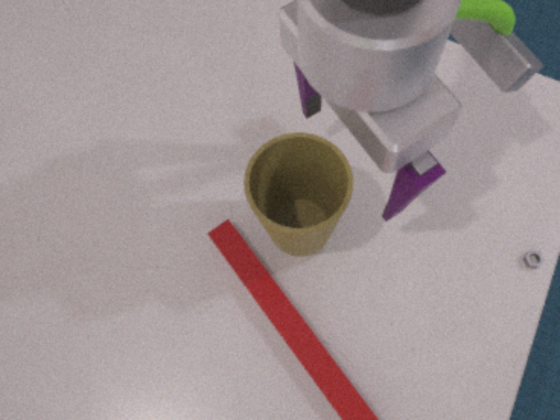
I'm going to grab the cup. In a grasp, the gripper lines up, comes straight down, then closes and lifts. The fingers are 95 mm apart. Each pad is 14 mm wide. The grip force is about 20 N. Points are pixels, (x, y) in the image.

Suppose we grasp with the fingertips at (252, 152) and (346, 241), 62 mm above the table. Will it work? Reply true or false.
true
